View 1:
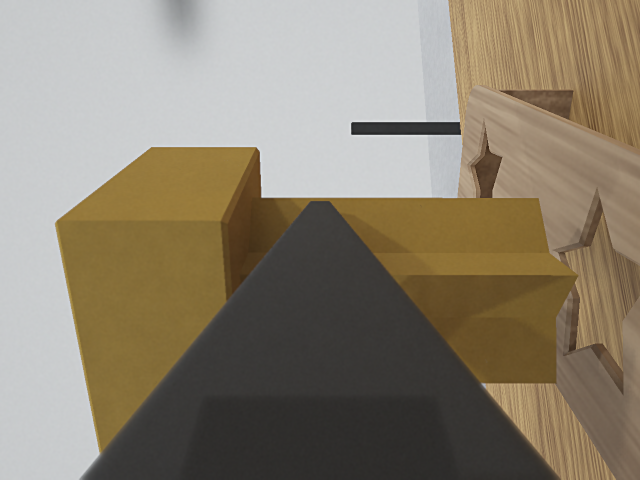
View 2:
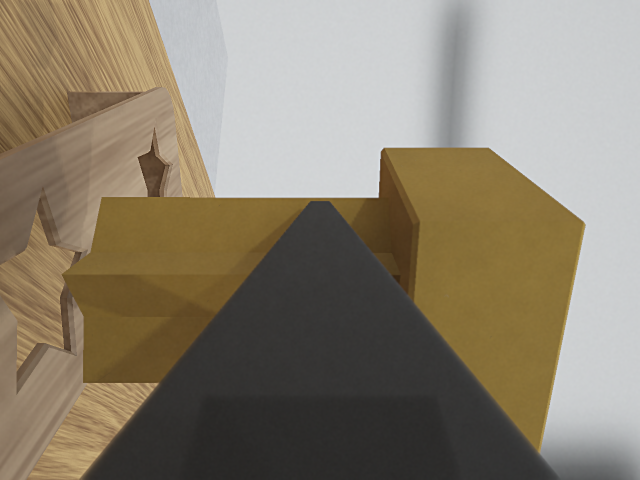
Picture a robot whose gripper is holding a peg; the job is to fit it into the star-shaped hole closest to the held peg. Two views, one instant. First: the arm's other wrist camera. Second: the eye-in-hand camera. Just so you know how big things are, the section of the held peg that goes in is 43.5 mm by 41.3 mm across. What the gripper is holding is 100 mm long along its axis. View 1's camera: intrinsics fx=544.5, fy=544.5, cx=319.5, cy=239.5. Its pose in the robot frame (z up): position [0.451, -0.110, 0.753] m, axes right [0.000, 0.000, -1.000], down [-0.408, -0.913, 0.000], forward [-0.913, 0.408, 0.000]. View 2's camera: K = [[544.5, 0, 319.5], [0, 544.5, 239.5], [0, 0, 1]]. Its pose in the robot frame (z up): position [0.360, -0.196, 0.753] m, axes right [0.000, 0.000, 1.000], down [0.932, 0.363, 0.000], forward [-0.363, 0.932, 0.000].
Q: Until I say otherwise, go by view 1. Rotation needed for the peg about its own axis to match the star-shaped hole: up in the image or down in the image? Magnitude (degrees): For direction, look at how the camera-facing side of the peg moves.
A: 0°
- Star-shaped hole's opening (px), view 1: (593, 291)
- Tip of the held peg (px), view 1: (535, 291)
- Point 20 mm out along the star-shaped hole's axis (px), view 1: (511, 291)
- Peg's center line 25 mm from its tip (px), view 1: (433, 291)
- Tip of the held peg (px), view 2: (104, 290)
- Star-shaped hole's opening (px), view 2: (46, 290)
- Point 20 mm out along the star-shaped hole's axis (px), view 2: (128, 290)
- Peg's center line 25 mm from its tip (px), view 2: (206, 290)
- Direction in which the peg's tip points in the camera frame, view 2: [-1.00, 0.00, 0.00]
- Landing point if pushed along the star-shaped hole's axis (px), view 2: (46, 290)
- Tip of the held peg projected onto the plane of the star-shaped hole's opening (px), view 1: (592, 291)
